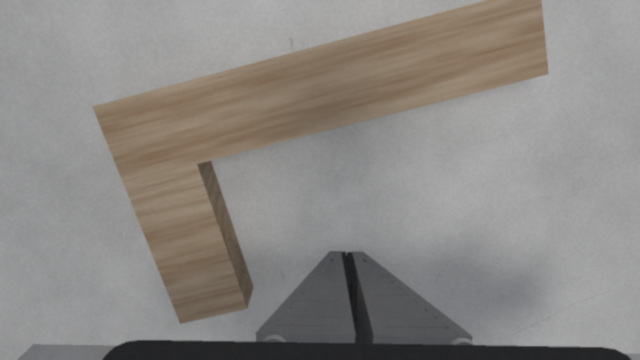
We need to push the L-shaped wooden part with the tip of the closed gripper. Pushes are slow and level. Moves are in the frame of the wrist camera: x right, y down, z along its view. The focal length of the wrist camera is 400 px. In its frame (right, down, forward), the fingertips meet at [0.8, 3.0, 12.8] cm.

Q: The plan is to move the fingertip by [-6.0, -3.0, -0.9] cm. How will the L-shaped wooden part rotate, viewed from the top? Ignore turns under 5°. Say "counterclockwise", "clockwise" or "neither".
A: clockwise

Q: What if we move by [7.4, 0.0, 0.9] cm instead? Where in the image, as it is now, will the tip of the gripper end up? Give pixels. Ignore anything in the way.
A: [560, 269]

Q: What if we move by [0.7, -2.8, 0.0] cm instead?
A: [368, 187]
